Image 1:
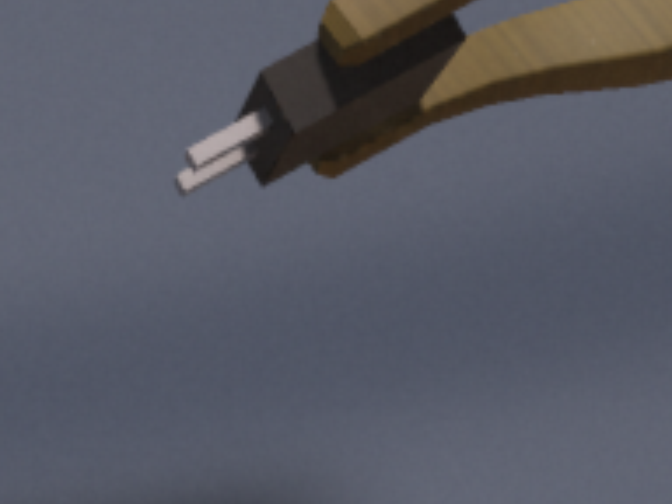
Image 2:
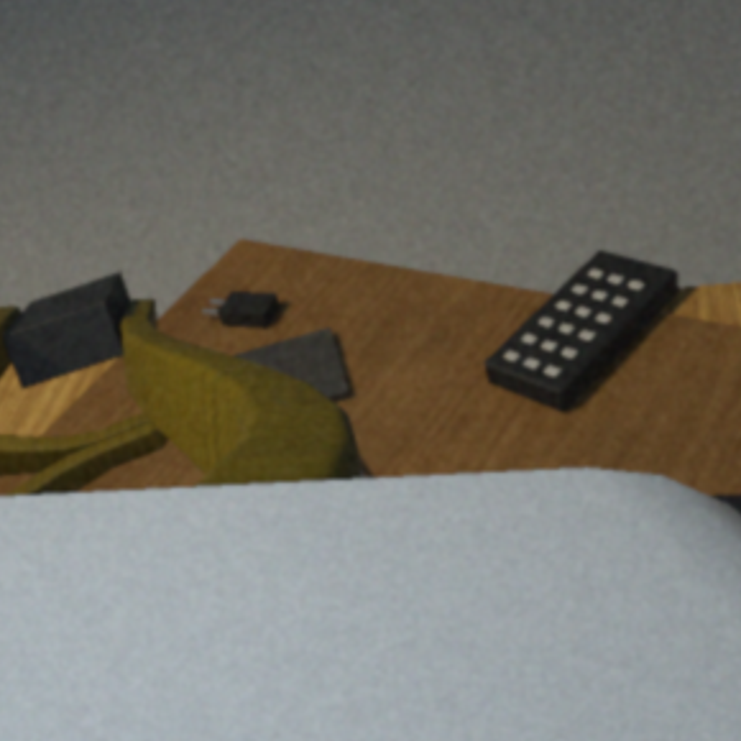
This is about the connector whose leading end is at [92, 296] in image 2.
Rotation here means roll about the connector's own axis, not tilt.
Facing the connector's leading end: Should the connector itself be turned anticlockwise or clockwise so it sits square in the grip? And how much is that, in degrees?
anticlockwise, 16°

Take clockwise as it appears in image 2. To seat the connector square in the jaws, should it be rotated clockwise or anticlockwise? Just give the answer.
clockwise
